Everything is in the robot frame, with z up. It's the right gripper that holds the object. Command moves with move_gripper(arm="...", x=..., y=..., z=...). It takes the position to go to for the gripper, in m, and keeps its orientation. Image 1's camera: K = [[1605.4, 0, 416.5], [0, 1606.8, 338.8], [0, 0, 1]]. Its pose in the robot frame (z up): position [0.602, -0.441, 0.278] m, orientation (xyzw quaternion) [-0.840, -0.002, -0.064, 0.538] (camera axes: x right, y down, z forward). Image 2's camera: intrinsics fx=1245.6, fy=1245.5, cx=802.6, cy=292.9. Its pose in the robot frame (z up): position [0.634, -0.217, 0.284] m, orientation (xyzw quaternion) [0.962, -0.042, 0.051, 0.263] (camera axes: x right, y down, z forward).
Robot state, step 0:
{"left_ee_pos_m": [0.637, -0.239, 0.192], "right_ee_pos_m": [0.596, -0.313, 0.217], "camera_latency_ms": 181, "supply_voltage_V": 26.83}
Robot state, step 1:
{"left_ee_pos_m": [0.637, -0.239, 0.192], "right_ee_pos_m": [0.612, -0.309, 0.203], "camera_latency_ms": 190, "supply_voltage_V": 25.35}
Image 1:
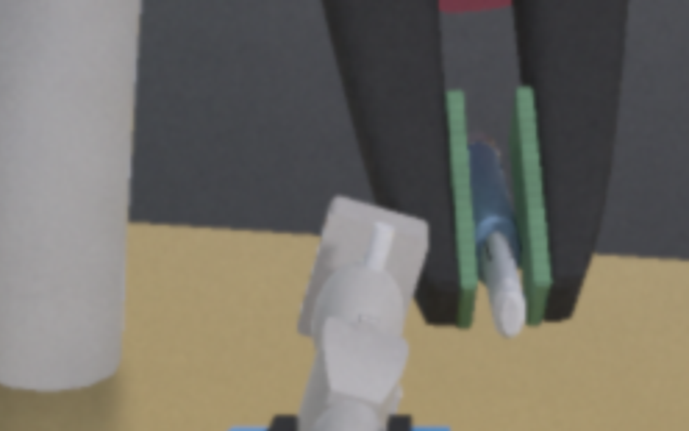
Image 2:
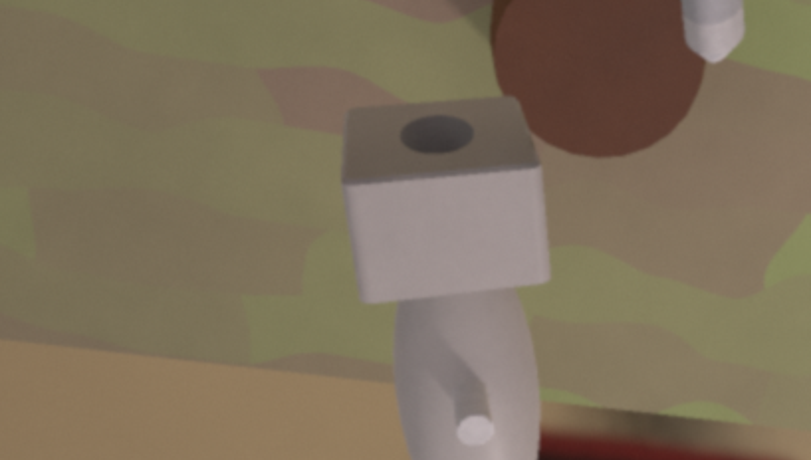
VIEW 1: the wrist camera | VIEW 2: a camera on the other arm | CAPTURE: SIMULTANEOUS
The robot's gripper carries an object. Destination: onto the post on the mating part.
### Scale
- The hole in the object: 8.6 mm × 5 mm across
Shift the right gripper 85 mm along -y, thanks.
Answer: move_gripper(arm="right", x=0.612, y=-0.394, z=0.203)
